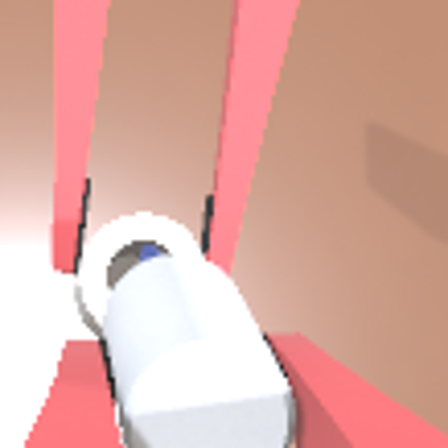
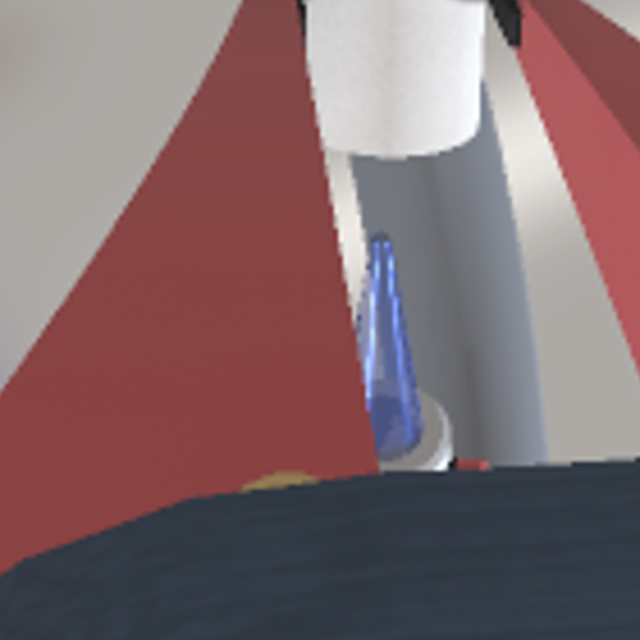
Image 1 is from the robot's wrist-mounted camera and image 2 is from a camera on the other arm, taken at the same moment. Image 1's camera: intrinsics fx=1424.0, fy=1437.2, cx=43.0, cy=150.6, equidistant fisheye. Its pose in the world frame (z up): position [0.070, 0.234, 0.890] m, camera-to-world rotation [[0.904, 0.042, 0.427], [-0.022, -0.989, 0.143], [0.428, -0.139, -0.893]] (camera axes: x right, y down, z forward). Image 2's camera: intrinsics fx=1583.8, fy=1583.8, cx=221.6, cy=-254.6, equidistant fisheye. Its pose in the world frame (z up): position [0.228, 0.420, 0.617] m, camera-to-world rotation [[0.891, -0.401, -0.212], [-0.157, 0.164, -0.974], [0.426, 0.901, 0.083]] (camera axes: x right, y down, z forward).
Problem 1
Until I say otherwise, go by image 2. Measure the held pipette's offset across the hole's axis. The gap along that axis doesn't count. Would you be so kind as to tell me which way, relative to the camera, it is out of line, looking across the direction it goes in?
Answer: Toward the camera

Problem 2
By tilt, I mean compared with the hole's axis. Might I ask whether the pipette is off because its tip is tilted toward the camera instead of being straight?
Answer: Yes

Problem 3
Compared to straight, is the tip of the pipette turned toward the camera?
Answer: Yes

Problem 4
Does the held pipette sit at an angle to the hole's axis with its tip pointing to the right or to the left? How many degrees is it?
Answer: Left, 2 deg

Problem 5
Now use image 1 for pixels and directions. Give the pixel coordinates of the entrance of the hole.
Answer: [143, 277]

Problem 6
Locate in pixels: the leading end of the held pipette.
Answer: [148, 251]

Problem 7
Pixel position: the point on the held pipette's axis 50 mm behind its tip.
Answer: [183, 350]

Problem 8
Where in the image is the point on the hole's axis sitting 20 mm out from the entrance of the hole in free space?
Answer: [152, 270]

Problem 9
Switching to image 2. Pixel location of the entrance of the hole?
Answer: [387, 119]

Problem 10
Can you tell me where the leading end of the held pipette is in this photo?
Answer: [381, 238]

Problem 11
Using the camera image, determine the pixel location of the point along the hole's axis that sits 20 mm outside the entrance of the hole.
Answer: [381, 268]

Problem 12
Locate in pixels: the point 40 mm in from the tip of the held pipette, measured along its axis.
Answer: [380, 438]

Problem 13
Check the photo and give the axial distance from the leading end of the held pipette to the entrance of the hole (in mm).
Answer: 14 mm

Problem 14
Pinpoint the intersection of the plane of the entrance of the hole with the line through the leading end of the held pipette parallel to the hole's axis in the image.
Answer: [385, 131]

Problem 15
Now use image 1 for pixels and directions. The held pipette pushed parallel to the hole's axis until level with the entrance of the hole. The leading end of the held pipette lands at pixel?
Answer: [142, 257]

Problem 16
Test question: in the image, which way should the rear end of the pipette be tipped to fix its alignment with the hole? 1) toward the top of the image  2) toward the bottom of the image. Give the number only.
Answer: 1

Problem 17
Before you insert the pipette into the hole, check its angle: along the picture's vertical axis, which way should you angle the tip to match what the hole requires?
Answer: Down

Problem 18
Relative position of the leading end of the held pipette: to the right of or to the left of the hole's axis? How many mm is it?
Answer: 0 mm
